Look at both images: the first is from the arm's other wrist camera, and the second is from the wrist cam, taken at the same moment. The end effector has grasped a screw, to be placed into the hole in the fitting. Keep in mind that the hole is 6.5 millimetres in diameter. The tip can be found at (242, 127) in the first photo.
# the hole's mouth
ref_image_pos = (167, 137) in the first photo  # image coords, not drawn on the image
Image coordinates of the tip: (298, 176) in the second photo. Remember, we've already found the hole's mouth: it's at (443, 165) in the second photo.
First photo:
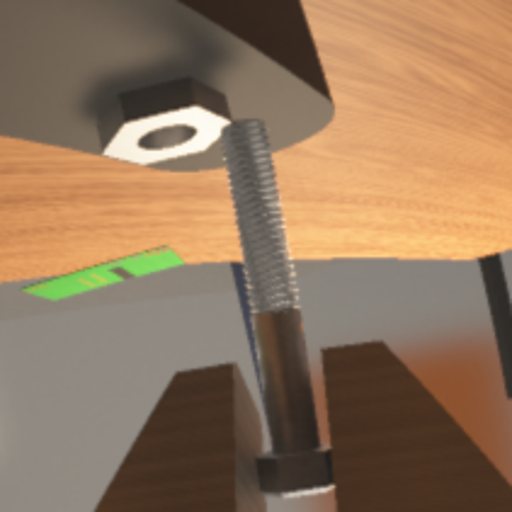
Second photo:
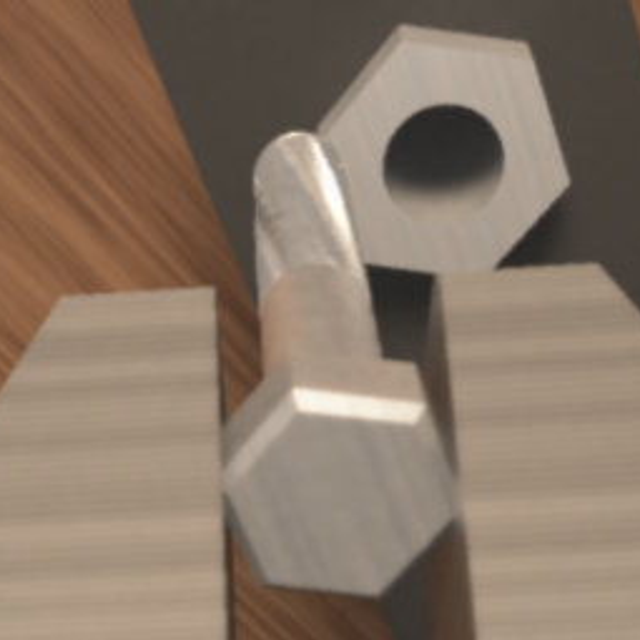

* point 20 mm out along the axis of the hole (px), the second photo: (464, 305)
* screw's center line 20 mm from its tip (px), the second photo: (316, 318)
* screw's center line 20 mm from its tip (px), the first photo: (276, 316)
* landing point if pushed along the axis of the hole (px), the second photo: (299, 169)

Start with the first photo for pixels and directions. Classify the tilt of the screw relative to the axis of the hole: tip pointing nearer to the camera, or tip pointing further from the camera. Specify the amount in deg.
nearer, 1°

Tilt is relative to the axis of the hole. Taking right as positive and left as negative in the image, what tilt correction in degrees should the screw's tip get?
-4°

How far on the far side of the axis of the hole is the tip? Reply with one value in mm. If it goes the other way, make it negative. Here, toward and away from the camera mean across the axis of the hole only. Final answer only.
-1.0
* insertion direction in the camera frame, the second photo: [0.09, -0.56, 0.82]

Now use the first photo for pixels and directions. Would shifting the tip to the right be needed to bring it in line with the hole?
no

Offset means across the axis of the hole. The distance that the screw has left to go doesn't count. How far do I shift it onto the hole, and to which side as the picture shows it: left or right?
7.6 mm to the left
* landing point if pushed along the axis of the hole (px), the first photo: (240, 116)

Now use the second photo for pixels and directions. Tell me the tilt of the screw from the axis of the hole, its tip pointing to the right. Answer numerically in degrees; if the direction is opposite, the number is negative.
-4
